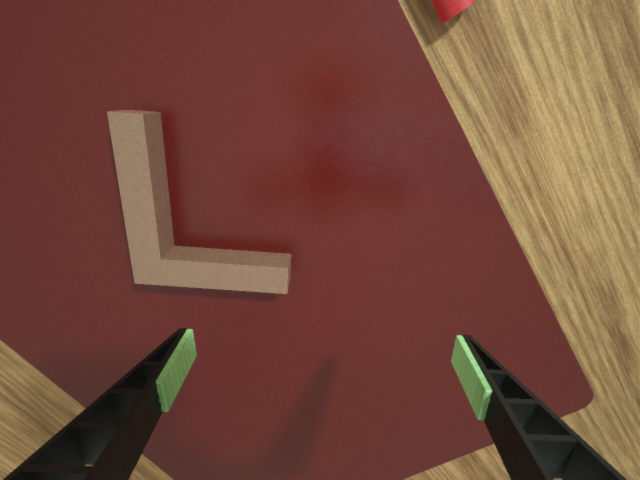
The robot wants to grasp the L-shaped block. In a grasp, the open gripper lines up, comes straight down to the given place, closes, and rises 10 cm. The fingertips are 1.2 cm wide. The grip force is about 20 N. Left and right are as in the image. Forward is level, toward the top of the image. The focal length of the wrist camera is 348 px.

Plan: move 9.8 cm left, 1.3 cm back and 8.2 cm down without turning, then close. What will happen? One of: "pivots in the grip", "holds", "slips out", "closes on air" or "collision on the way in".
collision on the way in

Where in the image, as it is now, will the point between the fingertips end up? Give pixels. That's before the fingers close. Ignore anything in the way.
(161, 268)
